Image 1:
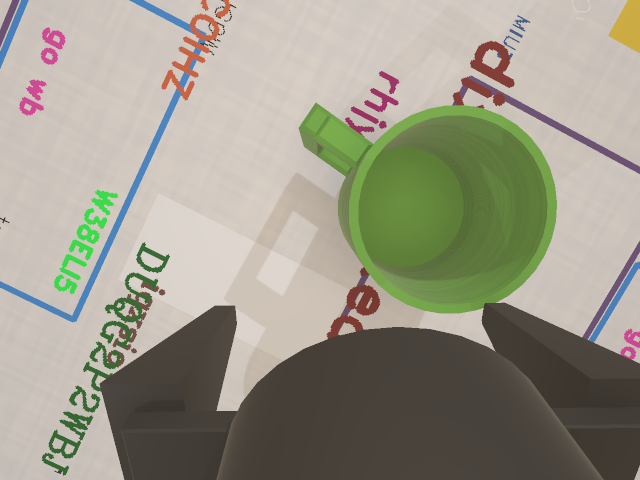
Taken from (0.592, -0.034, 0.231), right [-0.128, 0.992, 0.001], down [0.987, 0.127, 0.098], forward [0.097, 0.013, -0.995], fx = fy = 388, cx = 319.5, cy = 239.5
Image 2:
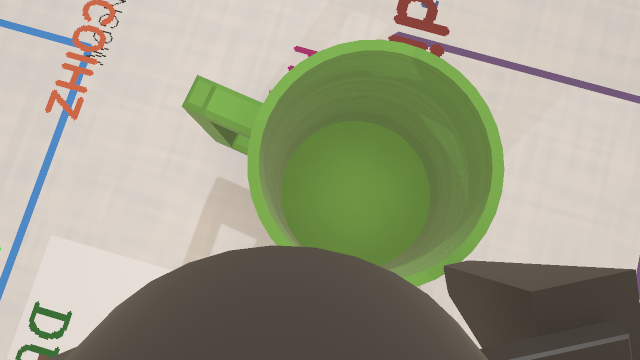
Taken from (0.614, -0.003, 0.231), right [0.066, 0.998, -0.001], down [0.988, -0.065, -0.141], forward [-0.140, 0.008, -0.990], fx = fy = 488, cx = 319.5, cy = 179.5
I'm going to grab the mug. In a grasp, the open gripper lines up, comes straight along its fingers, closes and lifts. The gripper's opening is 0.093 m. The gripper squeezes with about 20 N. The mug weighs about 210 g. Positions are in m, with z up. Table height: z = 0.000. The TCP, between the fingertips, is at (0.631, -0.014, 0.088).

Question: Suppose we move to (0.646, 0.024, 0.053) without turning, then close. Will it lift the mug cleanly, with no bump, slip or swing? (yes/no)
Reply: no

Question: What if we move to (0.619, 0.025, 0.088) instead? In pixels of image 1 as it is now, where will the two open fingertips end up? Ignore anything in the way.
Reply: (340, 293) and (588, 291)

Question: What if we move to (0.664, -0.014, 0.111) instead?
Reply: (210, 430) and (495, 427)

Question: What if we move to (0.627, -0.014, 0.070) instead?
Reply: (246, 292) and (466, 290)

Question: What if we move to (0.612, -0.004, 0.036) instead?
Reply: (281, 250) and (465, 248)

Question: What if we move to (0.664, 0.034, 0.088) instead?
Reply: (348, 410) and (588, 408)

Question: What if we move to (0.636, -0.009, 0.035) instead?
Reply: (265, 294) and (447, 292)

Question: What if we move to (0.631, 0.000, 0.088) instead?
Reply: (272, 319) and (519, 316)

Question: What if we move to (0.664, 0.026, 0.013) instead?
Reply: (326, 339) and (487, 338)
